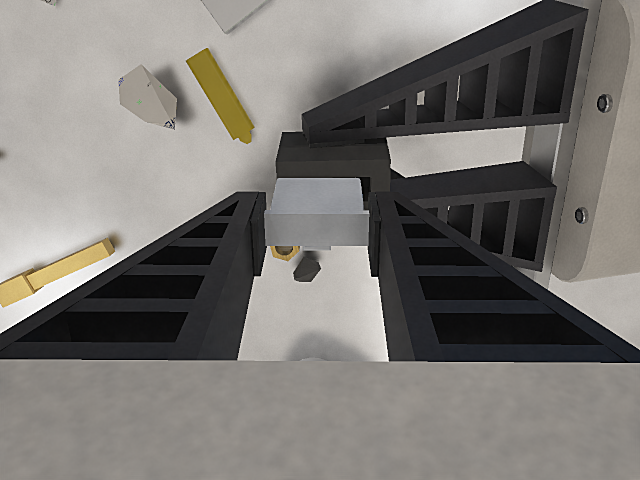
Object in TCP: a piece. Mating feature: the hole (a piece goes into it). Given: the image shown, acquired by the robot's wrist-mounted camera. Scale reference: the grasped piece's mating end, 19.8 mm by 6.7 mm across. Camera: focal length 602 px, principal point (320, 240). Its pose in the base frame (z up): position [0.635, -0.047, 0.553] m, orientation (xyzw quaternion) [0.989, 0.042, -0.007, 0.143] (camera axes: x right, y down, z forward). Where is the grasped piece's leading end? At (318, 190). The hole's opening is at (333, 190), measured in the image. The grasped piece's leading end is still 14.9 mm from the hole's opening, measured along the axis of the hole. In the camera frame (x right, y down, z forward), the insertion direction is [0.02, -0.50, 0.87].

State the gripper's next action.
Tilt the piece's back end 5 degrees farther from the camera, pivoting on its leading end. Move the piece 0.38 cm right and 0.66 cm farther from the camera. Then slide it straight in.

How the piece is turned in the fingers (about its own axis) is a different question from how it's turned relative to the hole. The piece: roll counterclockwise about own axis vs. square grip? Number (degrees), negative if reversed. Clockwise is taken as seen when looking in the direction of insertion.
0

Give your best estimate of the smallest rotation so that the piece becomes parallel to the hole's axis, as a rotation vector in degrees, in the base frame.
[5, 0, 0]

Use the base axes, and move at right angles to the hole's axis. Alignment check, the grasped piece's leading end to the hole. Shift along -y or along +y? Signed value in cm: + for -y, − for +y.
+0.62
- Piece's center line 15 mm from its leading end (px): (317, 215)
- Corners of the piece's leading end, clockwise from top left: (276, 177), (360, 177), (359, 204), (277, 203)
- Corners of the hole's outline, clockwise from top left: (294, 178), (372, 176), (371, 201), (296, 202)
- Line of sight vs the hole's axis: 25 degrees
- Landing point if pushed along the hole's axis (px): (320, 166)
